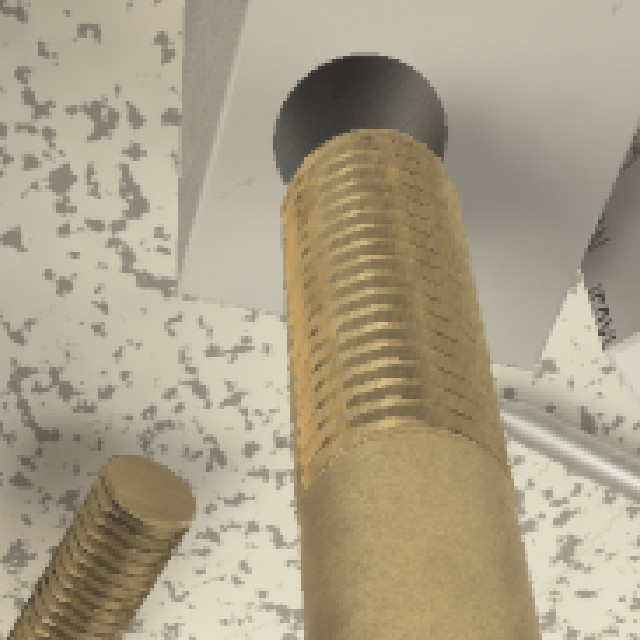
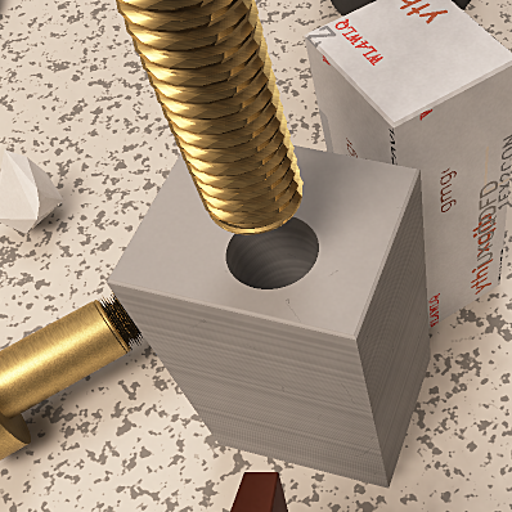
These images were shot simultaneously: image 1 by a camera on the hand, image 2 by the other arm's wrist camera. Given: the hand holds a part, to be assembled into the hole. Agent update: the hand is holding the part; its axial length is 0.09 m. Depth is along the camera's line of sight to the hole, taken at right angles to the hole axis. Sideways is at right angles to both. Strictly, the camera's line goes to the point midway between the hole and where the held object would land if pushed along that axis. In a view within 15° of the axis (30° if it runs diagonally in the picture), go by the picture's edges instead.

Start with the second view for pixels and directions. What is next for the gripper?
It's lined up and straight, so guide it straight in.
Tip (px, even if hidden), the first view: (368,210)
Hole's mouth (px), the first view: (360,141)
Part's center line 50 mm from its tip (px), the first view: (410,551)
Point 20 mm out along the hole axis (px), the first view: (372,245)
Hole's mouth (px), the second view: (272,250)
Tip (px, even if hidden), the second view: (255,198)
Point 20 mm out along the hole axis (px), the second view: (244,169)
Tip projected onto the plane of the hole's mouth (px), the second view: (273,250)
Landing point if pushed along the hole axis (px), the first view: (360,141)
